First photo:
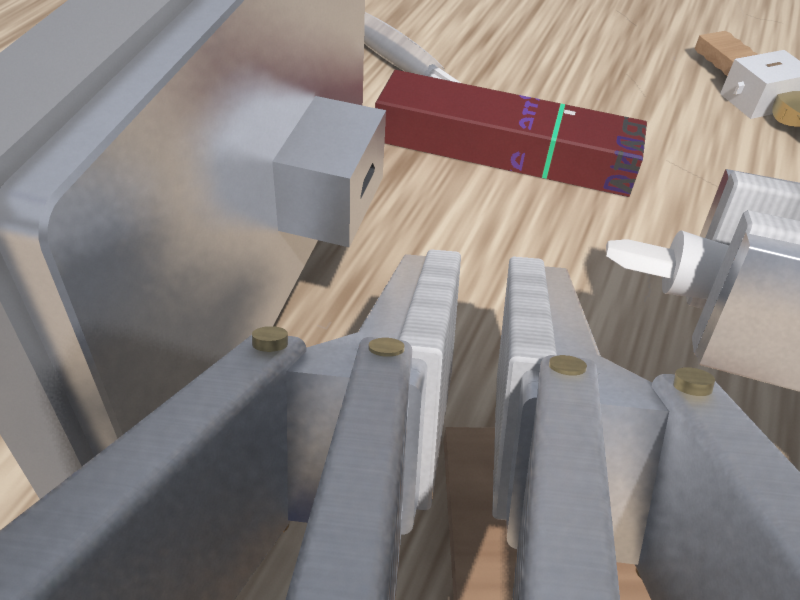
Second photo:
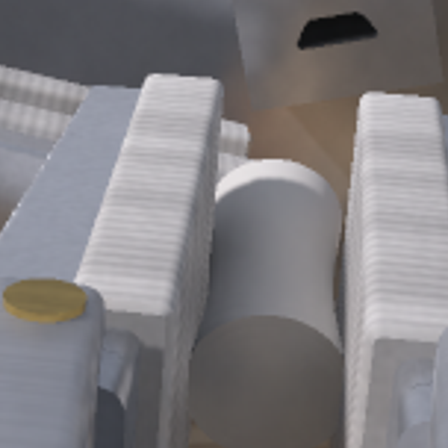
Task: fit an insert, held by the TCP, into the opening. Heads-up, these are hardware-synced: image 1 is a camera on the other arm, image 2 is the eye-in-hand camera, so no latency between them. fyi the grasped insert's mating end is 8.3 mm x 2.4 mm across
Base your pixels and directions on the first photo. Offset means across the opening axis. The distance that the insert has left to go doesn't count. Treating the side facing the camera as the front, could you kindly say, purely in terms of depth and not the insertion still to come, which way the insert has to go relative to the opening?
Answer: Toward the back

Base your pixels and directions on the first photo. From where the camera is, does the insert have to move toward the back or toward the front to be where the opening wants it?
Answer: back

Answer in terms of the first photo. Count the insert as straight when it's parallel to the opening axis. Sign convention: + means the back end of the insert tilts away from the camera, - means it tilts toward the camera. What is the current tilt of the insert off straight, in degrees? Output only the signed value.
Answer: +2

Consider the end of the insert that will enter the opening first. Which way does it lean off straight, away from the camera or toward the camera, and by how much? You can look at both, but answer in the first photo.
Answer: Toward the camera, 2°

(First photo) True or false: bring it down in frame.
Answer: False

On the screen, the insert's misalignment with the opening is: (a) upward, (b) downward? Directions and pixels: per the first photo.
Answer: (b) downward

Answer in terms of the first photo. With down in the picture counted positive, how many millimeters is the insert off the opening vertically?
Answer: 2.9 mm
